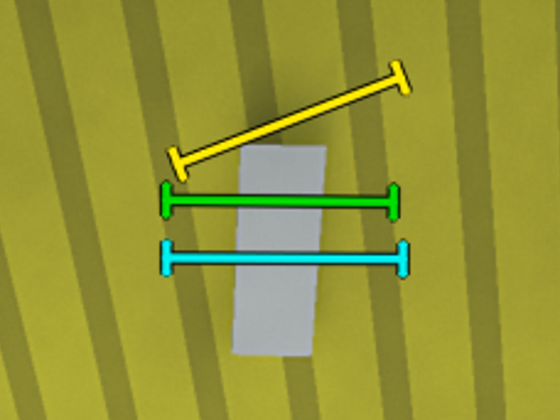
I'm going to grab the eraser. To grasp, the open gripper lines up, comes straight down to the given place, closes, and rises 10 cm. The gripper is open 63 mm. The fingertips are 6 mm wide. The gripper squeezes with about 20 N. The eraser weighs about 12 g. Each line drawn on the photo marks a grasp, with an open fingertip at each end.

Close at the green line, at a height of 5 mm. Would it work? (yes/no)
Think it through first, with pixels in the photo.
Open fingertips: (166, 200) and (393, 202)
Way in: clear.
The fingers overlap it by 7 mm from their tips.
Width at the pads: 21 mm
Once gripped, the pads press on it head-on.
Weight: about 12 g
Center of mass: (275, 253), 14 mm horizontally from the middle of where it's gripped
The pads can hold that.
Answer: yes
